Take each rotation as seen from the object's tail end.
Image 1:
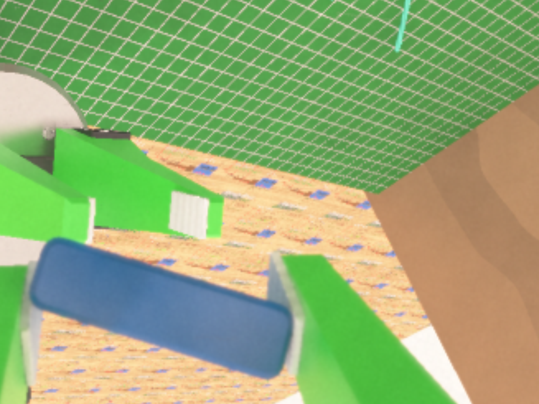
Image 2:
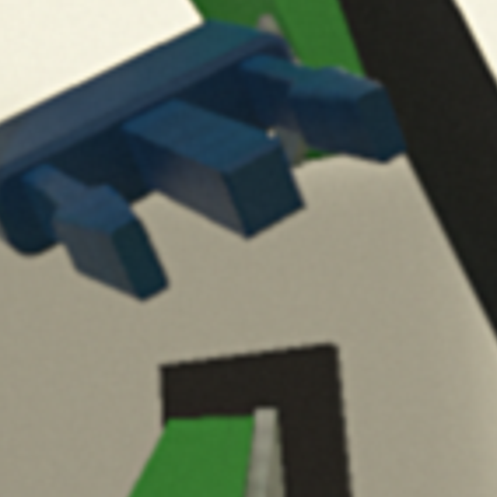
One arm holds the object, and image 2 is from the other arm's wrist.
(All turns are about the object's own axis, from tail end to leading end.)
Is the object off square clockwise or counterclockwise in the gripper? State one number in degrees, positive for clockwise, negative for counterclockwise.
19
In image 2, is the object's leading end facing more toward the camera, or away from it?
toward
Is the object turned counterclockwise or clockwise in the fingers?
clockwise
